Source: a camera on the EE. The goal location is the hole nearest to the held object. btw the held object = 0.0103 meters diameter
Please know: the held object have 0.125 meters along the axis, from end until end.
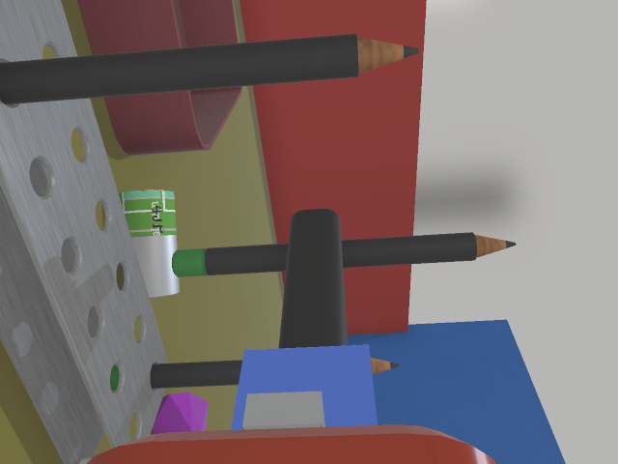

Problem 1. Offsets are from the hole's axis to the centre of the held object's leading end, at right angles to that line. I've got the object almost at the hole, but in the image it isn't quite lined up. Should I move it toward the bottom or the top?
bottom
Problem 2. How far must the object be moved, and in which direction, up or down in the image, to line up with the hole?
3.7 mm down
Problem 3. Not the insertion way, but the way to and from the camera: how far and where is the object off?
2.4 mm too close to the camera
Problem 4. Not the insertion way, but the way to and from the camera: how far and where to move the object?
2.4 mm farther from the camera
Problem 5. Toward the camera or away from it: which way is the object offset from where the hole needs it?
Toward
